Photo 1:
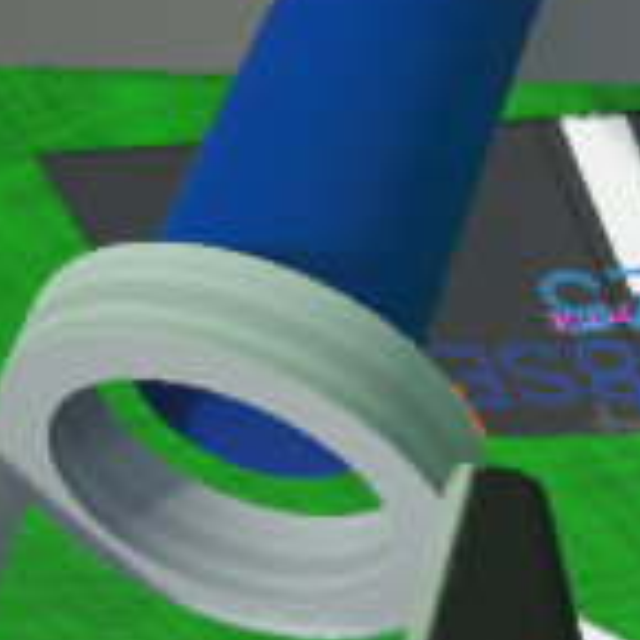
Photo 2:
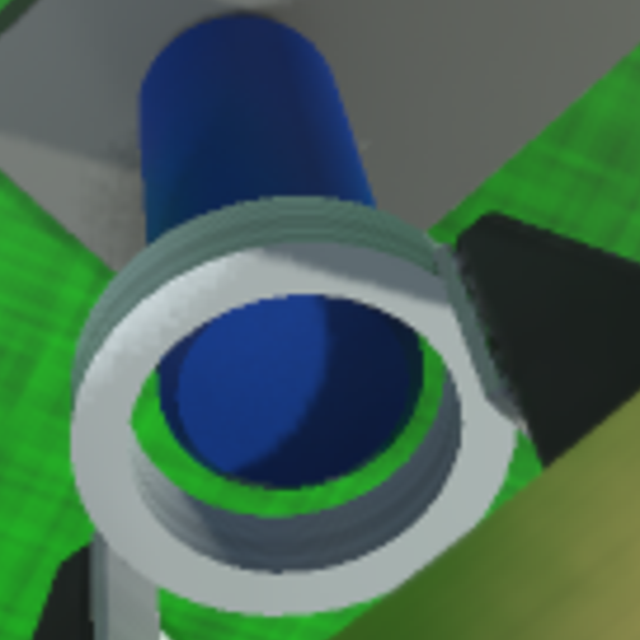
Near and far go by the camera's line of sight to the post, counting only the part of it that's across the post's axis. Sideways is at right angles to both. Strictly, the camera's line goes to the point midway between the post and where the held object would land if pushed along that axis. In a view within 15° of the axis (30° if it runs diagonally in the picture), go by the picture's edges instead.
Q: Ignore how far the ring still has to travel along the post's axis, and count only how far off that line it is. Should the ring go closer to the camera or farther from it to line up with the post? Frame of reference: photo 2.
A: Farther
